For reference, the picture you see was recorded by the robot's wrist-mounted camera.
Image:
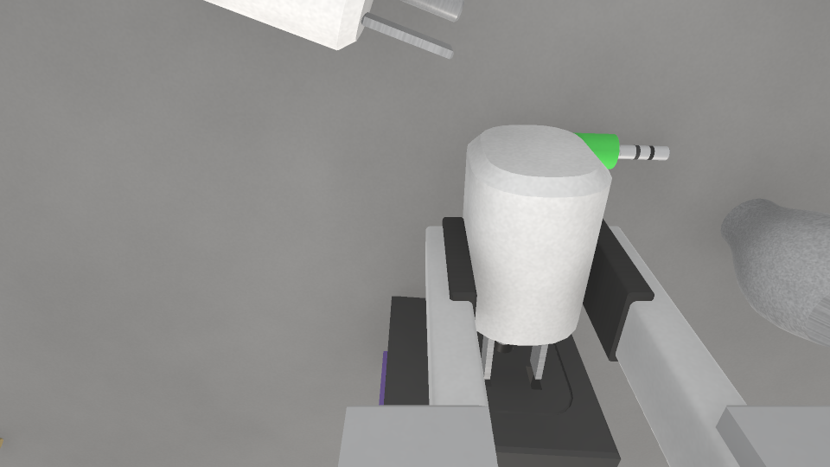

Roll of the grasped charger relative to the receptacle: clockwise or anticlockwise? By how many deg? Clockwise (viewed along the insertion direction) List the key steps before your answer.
Across its tip, its midline runs from (479, 355) to (533, 355)
Matched to the receptacle, that would run from (479, 355) to (534, 355)
So it's rolled about 0°
Answer: 0 deg
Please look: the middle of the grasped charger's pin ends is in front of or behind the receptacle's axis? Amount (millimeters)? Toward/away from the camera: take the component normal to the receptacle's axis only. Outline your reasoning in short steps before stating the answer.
Tip at (506, 355), receptacle at (506, 361)
Gap along the axis ≈ 1.6 mm
Pushed straight in, it lands at (505, 360)
Its miss has a component of 1.0 px away from the viewer
Scale that way ≈ 2.68 px/mm
Offset = 1.0 / 2.68 = 0.4 mm
Answer: 0.4 mm behind
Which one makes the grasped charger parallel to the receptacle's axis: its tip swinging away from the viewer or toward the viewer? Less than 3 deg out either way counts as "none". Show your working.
Tip at (506, 355)
50 mm back along its center line: (531, 182)
If it were straight, that would be at (551, 183)
The difference has a component of 2.9 px toward the viewer
At about 1.9 px/mm, that's 2.9 / 1.9 = 1.5 mm
Its back end leans asin(1.5 / 50) = 2° that way, so its tip points away from the viewer
Answer: none
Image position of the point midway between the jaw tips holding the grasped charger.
(518, 247)
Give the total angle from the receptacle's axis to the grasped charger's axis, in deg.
5
